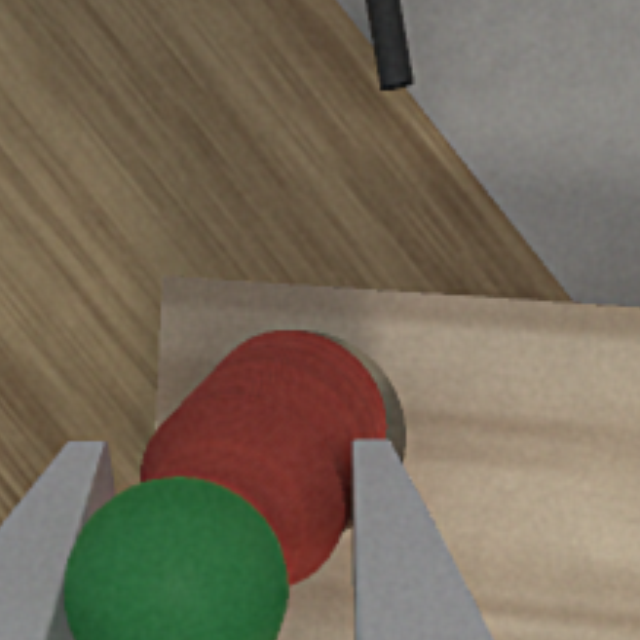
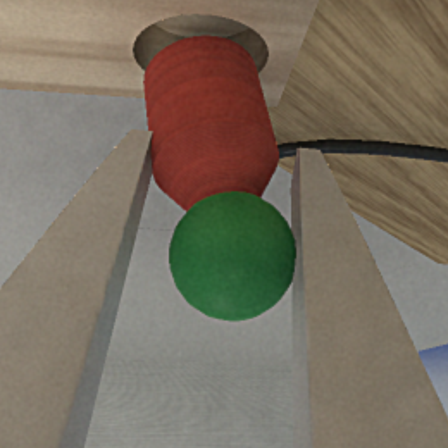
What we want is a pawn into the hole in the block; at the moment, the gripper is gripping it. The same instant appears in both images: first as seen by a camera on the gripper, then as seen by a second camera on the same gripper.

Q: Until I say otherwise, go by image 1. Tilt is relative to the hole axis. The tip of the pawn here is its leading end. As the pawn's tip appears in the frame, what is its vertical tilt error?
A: Tip tilted up

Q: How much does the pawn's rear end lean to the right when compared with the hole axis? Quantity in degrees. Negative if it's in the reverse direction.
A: -8

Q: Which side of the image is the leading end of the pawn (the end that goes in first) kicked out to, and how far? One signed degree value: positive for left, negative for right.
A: -8°

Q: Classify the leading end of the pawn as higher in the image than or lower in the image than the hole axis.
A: higher
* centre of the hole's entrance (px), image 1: (299, 436)
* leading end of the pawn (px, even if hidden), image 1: (296, 416)
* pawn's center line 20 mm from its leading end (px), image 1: (243, 492)
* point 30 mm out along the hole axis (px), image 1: (259, 479)
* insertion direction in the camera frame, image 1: [0.15, -0.16, 0.98]
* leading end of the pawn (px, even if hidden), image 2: (200, 78)
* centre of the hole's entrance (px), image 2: (201, 55)
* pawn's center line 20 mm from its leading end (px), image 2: (215, 160)
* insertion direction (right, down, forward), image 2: [0.00, -0.91, 0.41]
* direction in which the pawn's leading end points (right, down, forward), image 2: [-0.17, -0.75, 0.63]
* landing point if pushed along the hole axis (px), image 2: (200, 63)
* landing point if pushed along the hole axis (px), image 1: (300, 413)

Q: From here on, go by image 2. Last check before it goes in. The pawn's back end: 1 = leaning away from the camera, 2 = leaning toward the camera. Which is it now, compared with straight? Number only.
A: 2

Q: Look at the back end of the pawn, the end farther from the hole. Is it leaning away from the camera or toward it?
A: Toward it
